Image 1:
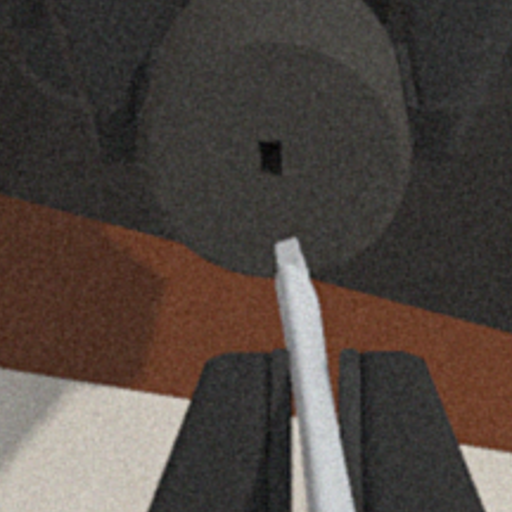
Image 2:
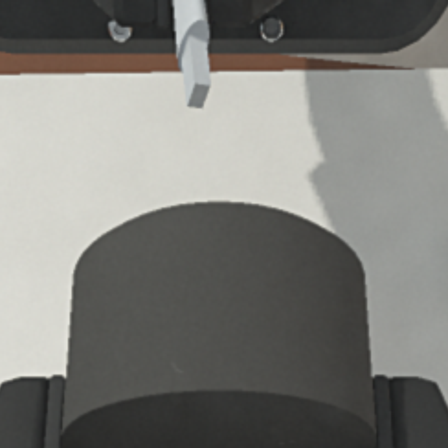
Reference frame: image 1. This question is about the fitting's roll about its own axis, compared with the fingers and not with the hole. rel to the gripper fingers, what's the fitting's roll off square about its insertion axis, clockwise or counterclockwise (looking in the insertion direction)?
counterclockwise
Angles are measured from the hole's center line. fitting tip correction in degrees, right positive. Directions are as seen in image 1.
6
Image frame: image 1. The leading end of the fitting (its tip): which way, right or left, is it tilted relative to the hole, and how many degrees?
Left, 6°
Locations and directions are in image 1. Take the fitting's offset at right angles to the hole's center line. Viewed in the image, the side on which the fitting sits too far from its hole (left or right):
Right
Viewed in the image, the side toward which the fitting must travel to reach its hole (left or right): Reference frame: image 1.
Left
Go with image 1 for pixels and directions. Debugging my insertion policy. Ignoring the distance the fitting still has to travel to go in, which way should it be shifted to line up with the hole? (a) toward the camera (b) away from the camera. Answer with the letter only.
b
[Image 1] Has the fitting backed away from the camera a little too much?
No
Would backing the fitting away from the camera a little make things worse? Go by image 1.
No
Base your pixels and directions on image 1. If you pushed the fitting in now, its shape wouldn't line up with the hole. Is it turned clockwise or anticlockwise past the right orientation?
It's turned anticlockwise past it.
